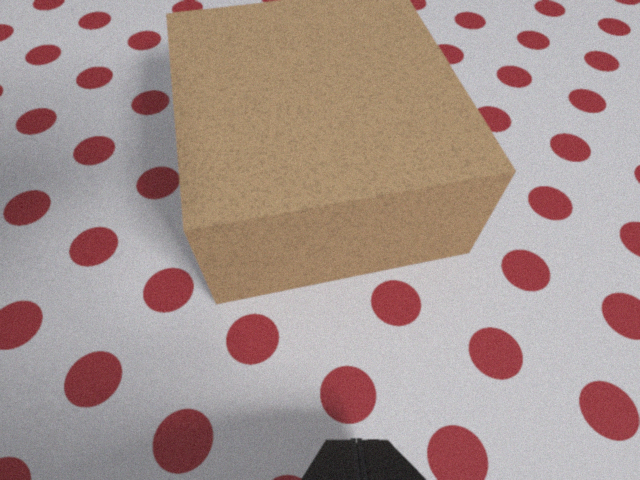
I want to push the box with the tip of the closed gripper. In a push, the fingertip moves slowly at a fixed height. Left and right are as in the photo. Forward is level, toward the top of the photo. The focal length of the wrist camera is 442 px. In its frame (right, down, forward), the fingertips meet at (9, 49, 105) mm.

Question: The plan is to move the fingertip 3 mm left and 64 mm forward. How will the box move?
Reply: It slides along with almost no turn.
